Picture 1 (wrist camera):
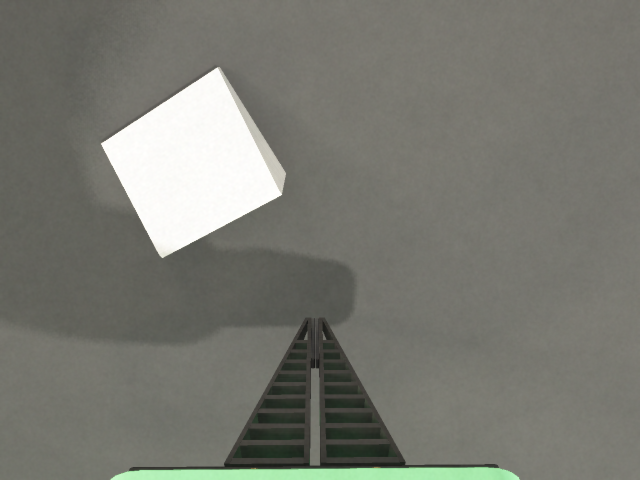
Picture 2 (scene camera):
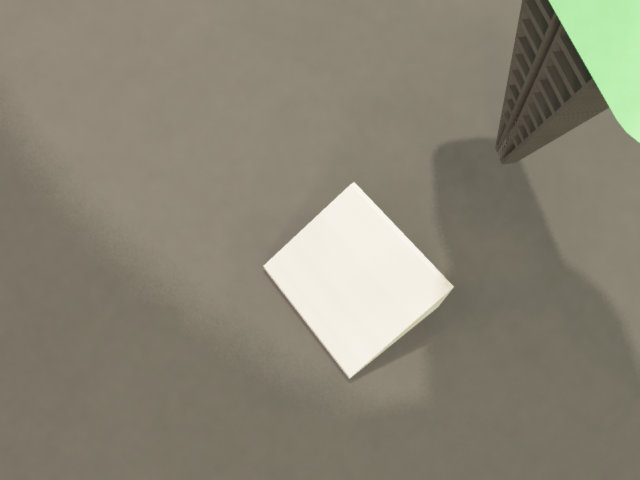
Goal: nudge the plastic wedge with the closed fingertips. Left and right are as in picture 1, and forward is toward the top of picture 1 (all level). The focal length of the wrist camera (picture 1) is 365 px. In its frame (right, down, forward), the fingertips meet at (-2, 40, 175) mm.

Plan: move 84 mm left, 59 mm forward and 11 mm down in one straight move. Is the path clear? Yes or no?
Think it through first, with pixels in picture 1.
Path of the gripper's tip: (315, 322) to (114, 200)
Height above the table: 12 mm to 1 mm
After 70 mm, a finger hits the plastic wedge at (162, 257).
Answer: No
